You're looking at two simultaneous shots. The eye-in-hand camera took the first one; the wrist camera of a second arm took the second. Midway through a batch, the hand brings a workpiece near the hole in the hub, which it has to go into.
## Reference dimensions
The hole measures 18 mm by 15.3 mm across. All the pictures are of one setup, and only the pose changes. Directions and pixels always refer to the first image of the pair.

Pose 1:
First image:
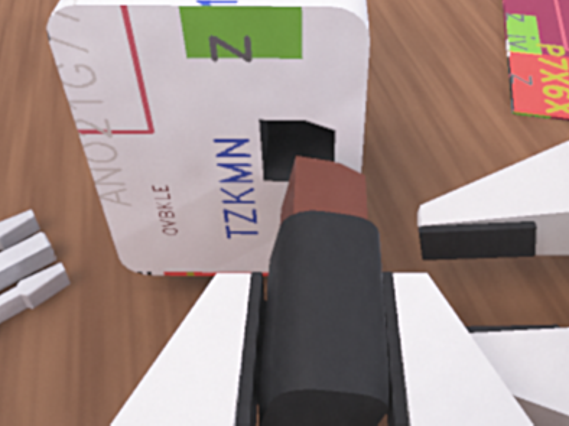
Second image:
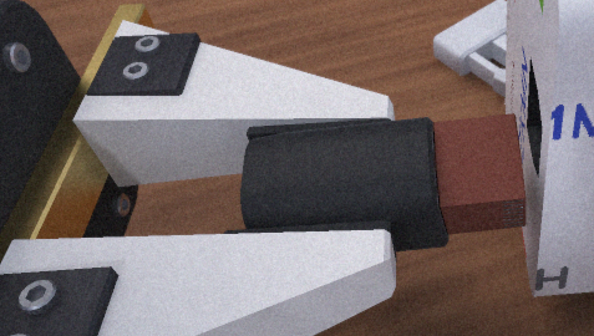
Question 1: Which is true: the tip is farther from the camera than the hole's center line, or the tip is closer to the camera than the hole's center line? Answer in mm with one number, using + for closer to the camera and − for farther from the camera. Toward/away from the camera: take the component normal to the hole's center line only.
-7.7

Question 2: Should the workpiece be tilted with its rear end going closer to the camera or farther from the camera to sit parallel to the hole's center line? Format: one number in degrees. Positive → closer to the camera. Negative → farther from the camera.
+3.5
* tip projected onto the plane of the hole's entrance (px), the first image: (323, 177)
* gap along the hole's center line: 2.8 mm

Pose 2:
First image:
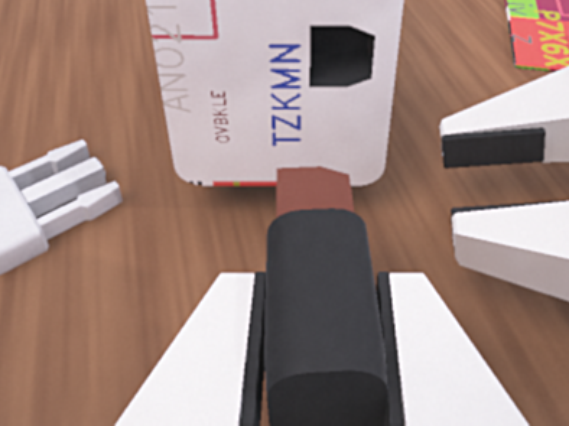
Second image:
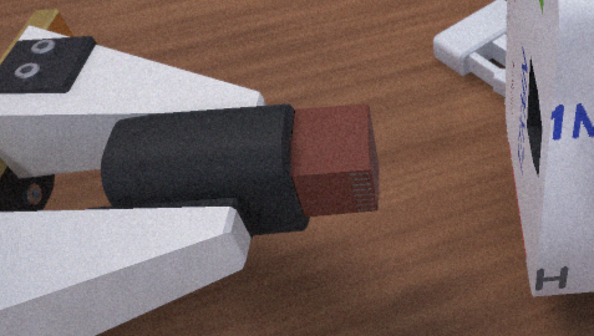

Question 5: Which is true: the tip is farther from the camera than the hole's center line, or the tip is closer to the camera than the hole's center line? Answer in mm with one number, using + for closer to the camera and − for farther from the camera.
-14.6

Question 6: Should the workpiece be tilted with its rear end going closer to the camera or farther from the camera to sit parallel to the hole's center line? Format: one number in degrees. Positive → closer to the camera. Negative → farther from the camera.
-1.6
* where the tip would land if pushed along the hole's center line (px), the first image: (313, 105)
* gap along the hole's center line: 30.4 mm

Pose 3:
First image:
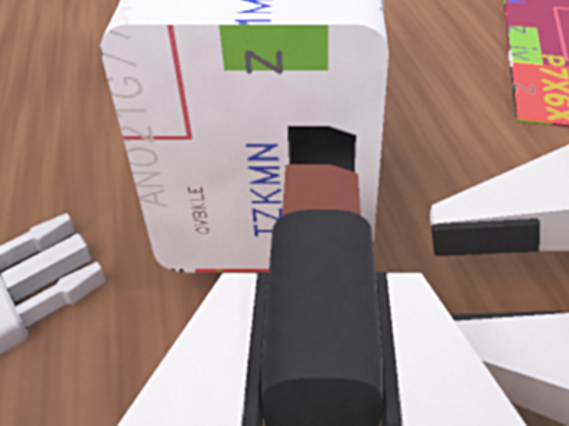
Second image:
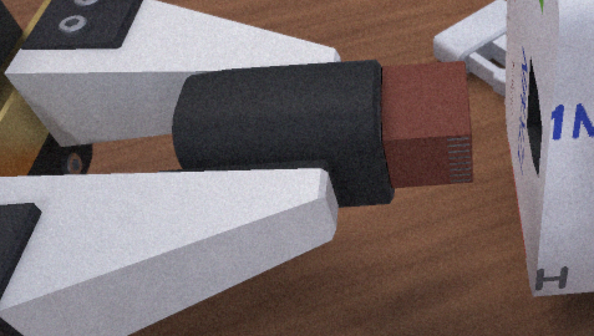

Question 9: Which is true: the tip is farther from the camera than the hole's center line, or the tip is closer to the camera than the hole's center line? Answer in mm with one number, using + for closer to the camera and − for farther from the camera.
0.0

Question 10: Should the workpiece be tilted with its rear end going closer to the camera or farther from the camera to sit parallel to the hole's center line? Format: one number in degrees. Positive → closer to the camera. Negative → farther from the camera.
0.0
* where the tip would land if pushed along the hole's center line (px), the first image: (322, 155)
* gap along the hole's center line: 11.3 mm

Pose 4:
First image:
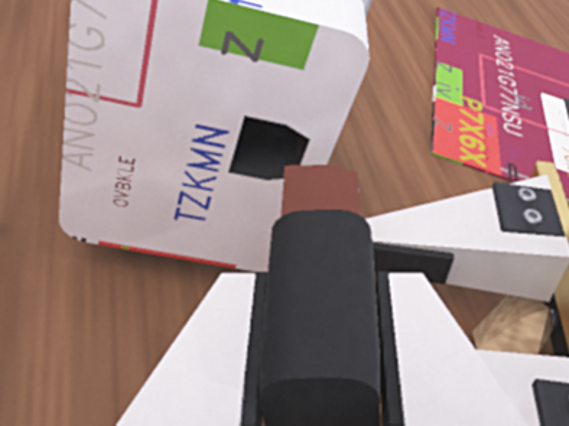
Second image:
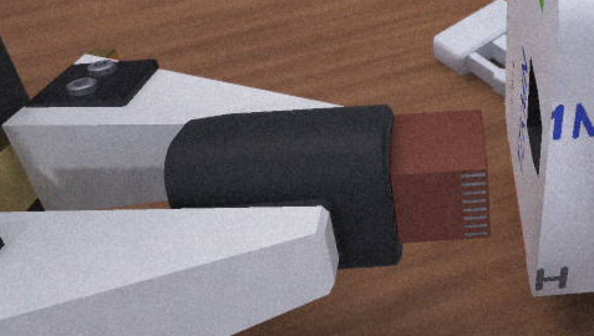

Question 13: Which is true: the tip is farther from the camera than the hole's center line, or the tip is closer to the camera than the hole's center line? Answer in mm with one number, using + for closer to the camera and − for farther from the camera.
-2.2

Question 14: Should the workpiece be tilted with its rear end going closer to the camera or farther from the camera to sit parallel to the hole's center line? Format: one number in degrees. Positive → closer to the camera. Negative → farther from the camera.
-0.2
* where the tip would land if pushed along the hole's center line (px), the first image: (323, 161)
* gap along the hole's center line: 9.5 mm
